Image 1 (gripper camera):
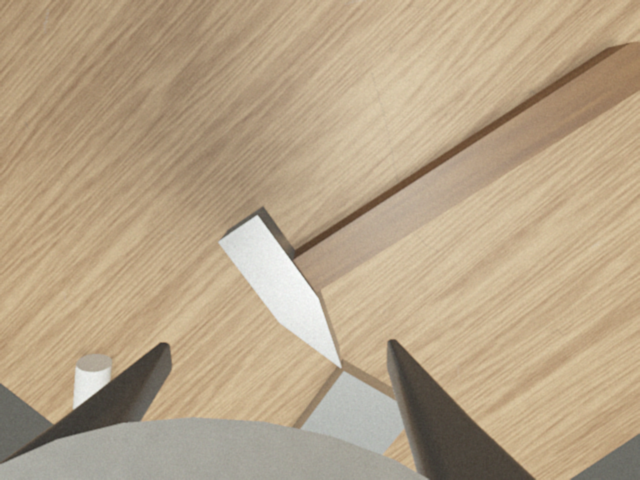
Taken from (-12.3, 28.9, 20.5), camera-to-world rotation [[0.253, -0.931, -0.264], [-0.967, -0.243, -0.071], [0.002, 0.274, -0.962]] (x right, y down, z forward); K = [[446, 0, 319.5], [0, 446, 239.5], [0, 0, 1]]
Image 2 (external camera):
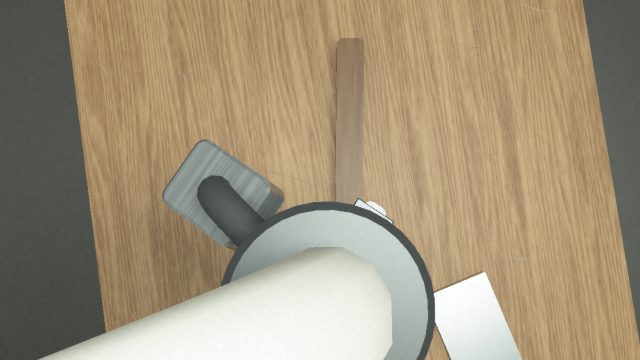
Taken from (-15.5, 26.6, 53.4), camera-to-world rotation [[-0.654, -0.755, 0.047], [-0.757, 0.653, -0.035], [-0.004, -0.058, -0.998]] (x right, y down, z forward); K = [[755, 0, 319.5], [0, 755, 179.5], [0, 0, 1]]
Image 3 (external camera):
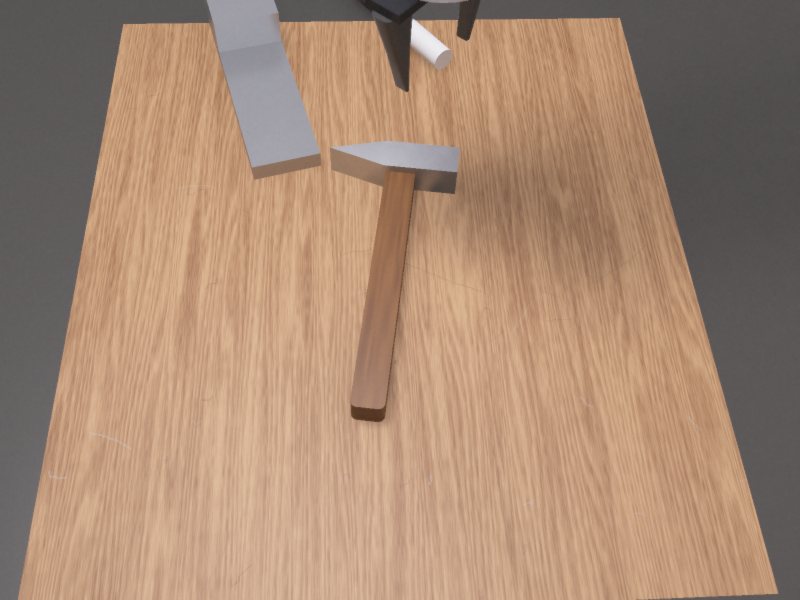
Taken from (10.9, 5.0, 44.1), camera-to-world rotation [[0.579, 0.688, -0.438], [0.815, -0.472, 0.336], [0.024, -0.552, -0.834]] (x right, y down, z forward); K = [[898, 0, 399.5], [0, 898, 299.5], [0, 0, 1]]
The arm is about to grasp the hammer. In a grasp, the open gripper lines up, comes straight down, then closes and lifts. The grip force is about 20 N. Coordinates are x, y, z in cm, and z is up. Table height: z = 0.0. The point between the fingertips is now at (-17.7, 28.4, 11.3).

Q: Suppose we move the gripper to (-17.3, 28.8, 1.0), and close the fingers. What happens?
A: A finger hits the hammer on the way in.
